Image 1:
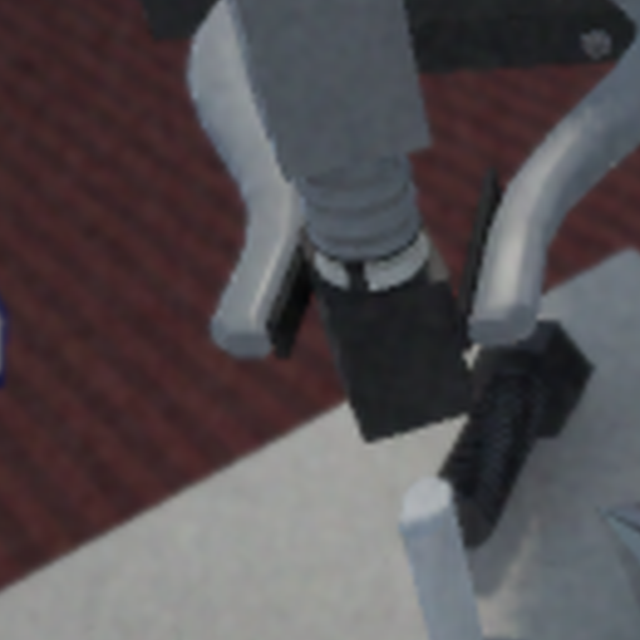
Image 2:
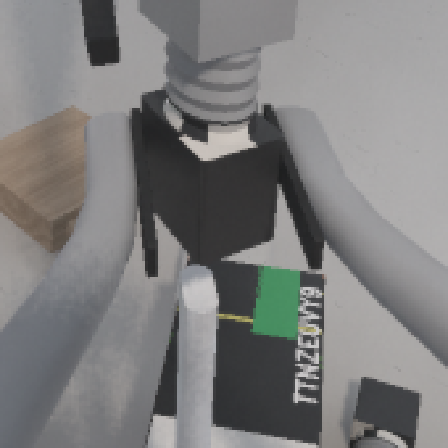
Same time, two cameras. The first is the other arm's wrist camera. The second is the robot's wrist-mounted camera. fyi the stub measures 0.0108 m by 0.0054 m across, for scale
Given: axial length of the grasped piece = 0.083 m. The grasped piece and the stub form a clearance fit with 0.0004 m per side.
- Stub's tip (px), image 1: (425, 507)
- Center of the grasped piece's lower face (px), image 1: (402, 385)
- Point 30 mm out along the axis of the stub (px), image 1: (375, 304)
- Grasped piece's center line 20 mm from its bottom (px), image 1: (367, 236)
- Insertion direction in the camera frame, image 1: [0.08, 0.76, 0.64]
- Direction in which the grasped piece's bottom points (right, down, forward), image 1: [0.08, 0.77, 0.63]
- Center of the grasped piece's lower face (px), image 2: (204, 216)
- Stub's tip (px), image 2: (198, 288)
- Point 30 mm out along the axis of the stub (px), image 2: (205, 131)
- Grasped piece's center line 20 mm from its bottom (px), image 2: (210, 103)
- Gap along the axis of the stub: 1.67 cm
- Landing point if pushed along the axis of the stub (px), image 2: (200, 300)
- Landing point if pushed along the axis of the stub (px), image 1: (428, 492)
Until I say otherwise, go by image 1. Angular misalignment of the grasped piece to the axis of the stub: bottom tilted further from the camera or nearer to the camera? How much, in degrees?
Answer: 1 deg nearer
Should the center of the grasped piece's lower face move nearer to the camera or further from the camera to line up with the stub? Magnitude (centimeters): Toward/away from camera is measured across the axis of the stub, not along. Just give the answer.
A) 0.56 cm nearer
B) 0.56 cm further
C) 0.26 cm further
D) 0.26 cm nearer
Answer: D
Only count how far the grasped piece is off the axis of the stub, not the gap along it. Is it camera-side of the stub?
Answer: No.
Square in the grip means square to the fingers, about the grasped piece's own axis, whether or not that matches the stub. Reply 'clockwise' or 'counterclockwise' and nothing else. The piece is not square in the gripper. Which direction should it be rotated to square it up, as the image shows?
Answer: clockwise
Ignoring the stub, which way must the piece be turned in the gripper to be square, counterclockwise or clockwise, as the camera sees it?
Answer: It must be turned clockwise in the gripper.
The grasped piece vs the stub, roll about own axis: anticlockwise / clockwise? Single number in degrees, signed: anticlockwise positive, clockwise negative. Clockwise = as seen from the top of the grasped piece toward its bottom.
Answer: 23
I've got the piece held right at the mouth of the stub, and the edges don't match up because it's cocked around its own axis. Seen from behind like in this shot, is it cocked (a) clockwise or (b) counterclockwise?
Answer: b
